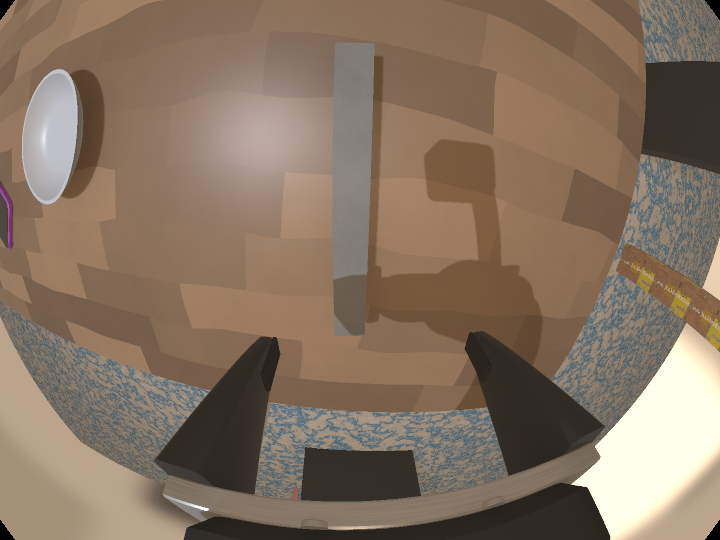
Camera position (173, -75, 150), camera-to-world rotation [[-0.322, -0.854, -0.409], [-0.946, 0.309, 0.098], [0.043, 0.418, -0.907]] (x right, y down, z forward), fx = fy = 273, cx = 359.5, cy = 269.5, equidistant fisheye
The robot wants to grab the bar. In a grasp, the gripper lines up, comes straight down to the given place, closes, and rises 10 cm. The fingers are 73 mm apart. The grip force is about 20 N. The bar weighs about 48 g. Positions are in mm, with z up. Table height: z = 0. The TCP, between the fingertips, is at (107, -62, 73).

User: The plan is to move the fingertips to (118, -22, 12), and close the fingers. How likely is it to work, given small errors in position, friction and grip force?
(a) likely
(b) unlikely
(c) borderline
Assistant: b
